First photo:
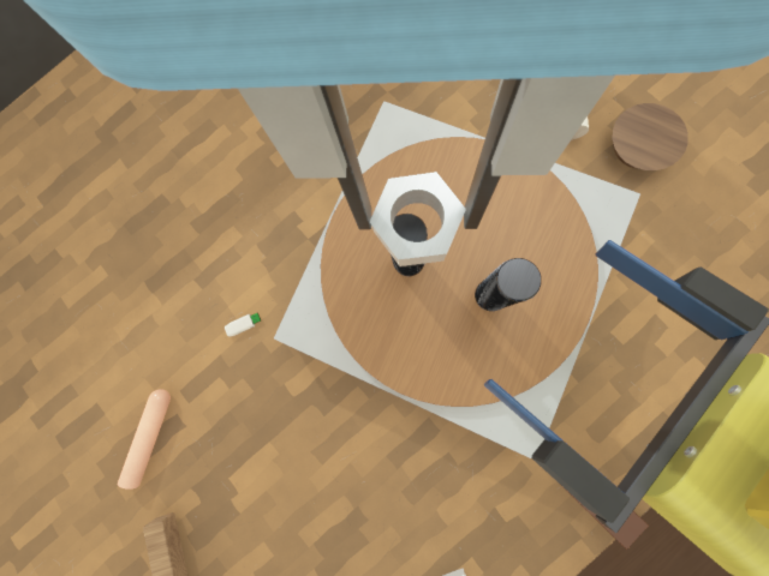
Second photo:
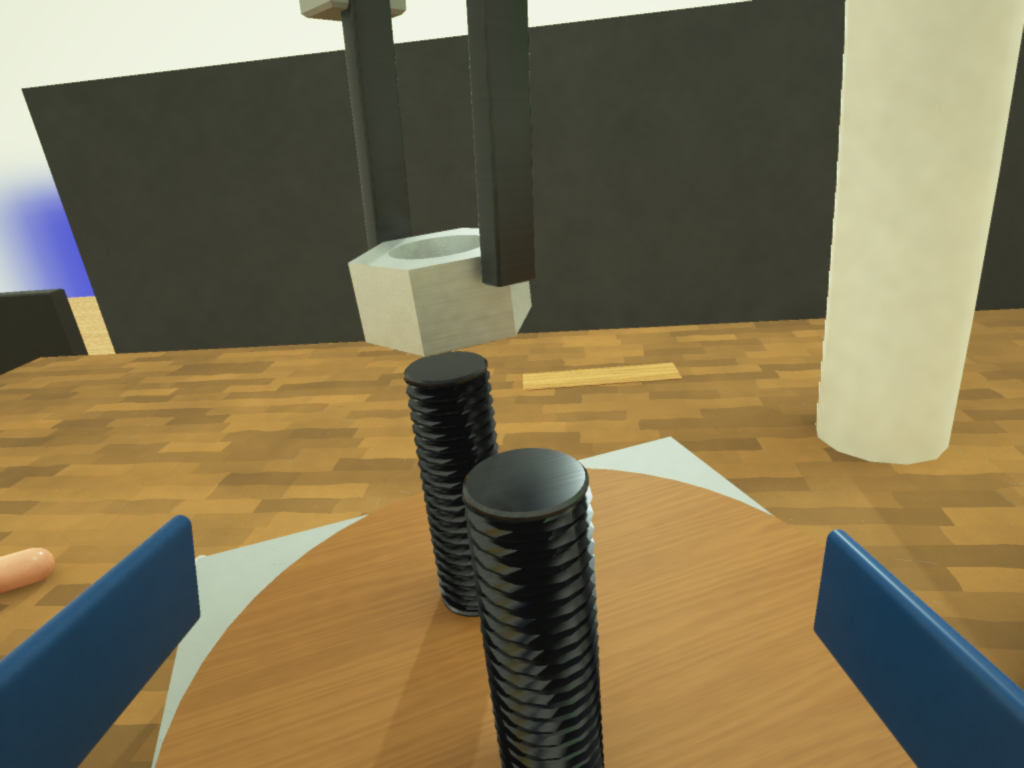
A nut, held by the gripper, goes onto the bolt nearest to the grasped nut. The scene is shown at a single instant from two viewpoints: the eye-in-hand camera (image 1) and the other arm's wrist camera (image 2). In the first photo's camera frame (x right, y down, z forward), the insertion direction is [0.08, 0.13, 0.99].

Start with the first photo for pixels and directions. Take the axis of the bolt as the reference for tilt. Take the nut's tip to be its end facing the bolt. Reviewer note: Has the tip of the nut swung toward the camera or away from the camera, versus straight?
The tip has swung 2° away from the camera.
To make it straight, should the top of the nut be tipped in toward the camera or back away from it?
It should be tipped 2 degrees back away from the camera.
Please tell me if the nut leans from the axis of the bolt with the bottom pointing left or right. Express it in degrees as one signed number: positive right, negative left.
0
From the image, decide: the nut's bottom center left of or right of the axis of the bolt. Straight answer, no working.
right
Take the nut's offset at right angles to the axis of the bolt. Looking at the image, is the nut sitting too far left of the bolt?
No
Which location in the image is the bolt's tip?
[406, 233]
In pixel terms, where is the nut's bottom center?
[417, 226]
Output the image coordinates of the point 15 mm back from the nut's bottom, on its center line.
[417, 218]
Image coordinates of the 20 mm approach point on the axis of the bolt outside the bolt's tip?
[405, 222]
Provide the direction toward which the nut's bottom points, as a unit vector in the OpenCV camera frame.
[0.08, 0.09, 0.99]
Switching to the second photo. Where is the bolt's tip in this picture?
[445, 365]
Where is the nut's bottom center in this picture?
[451, 324]
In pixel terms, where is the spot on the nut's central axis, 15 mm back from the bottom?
[442, 267]
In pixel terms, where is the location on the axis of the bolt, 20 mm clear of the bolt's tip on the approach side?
[435, 294]
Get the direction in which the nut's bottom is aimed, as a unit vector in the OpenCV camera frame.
[0.12, 0.91, 0.40]
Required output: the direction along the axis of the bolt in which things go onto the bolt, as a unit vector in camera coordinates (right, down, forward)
[0.09, 0.92, 0.38]
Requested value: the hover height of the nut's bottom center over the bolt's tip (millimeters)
12.8
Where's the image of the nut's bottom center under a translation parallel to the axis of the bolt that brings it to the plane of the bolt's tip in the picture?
[457, 370]
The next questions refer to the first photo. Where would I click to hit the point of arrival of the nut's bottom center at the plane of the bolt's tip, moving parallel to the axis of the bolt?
[417, 233]
